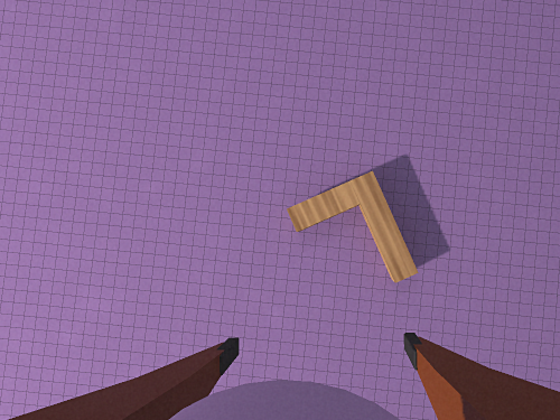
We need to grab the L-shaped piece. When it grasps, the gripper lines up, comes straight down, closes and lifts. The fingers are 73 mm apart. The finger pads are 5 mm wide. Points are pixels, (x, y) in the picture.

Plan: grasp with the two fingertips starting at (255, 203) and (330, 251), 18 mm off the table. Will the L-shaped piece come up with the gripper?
No
